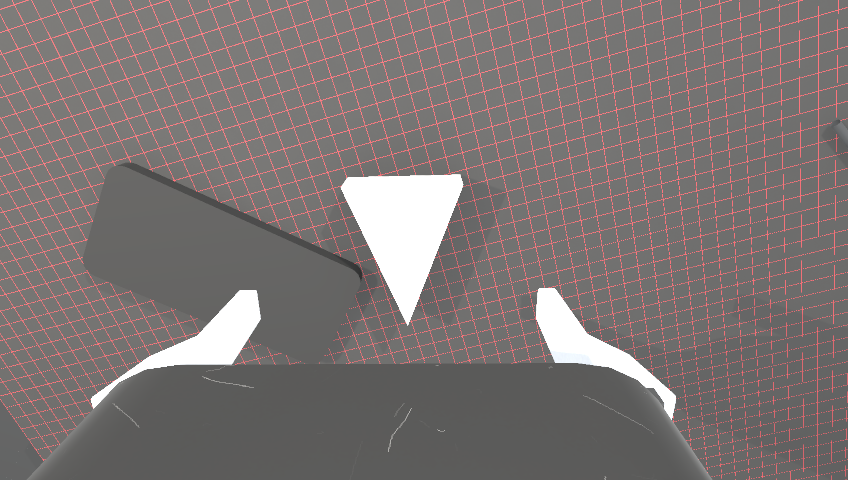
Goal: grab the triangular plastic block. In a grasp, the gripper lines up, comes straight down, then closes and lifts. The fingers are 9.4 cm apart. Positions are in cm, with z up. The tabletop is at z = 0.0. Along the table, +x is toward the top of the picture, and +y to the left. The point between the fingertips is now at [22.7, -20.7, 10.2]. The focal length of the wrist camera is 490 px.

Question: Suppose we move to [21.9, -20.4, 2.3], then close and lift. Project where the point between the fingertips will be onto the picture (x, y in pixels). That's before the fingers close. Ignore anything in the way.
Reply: [400, 242]

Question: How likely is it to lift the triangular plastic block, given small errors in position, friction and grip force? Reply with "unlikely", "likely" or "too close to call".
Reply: too close to call

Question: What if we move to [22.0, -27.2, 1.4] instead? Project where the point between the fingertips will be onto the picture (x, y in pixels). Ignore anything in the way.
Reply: [535, 234]

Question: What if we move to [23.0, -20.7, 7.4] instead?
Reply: [401, 262]

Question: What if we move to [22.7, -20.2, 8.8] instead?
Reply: [387, 286]

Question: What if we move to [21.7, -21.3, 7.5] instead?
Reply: [418, 295]

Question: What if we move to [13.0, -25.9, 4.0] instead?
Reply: [507, 413]

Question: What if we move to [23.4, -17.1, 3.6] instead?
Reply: [327, 222]

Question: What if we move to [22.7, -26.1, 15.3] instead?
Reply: [613, 406]

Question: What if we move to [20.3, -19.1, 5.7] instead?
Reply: [367, 304]
